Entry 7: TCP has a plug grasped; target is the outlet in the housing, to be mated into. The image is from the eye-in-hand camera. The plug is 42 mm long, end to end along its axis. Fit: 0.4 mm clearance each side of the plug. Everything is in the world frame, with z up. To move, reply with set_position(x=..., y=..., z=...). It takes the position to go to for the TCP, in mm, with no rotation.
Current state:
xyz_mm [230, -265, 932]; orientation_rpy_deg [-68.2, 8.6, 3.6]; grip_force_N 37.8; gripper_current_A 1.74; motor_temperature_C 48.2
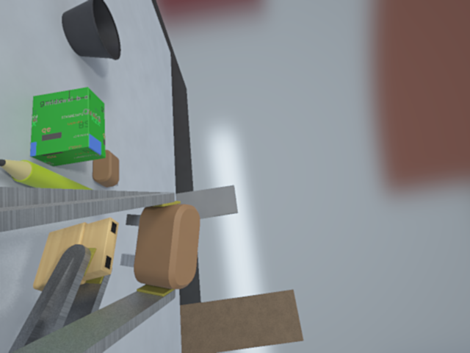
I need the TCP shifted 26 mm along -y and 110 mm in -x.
set_position(x=120, y=-291, z=932)
